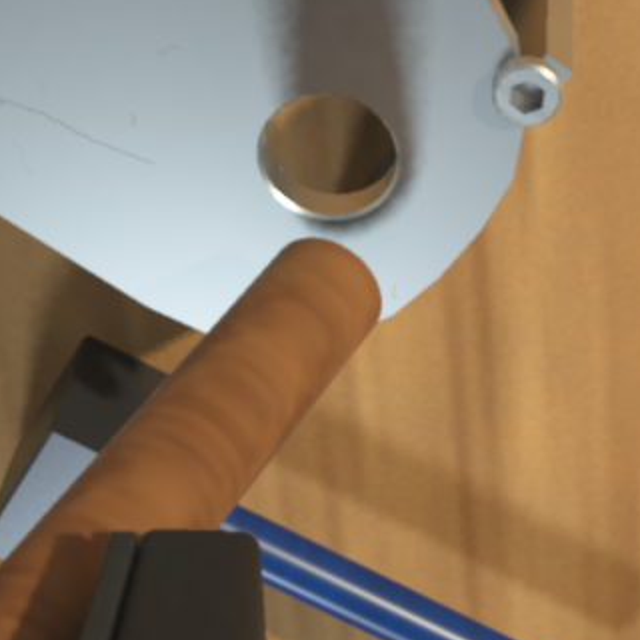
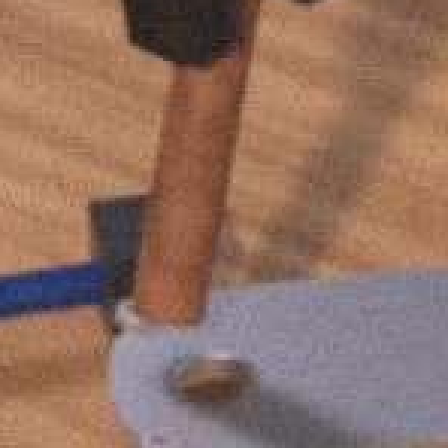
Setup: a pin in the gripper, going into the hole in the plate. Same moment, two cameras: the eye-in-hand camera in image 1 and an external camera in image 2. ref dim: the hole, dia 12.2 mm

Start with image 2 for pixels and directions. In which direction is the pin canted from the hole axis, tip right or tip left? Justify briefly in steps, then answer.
Tip at (166, 314)
30 mm back along its center line: (202, 116)
If it were straight, that would be at (155, 135)
The difference has a component of 48.4 px right
At about 7.05 px/mm, that's 48.4 / 7.05 = 6.9 mm
Its rear end leans asin(6.9 / 30) = 13° that way, so its tip points left
=> Left
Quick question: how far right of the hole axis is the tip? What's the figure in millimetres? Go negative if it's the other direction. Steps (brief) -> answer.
Tip at (166, 314), hole at (216, 378)
Gap along the axis ≈ 6.8 mm
Pushed straight in, it lands at (169, 354)
Its miss has a component of 45.3 px left
Scale that way ≈ 6.92 px/mm
Offset = 45.3 / 6.92 = 6.5 mm
=> -6.5
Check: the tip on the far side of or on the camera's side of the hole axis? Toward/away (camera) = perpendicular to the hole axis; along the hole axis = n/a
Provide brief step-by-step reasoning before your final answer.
Image 2: tip at (166, 314), hole at (216, 378)
Image 1: tip at (326, 289), hole at (328, 157)
Let g be the gap along the axis, d the offset away from image 2's camera, and s the offset to the right in image 2
s ≈ -6.5 mm
In image 2 it looks 9.6 mm out along the axis: 0.83 g + 0.55 d = 9.6
In image 1 it looks 2.3 mm across the axis (right is positive): -0.48 d - 0.88 s = 2.3
Solving: g = 6.8 mm, d = 7.1 mm
=> Far side
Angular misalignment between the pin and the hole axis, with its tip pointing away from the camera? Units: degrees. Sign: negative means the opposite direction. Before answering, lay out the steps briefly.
If it were straight, the pin would be seen about 57° from end-on
It's seen about 72° from end-on
Its rear end leans 72 - 57 = 15° away from the camera, so its tip points towards the camera
=> -15
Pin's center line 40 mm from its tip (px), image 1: (93, 570)
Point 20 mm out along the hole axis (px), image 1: (303, 274)
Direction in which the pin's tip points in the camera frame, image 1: [0.35, -0.52, 0.78]
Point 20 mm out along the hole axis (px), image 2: (209, 260)
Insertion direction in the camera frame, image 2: [0.01, 0.87, 0.49]
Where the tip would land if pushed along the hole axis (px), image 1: (334, 250)
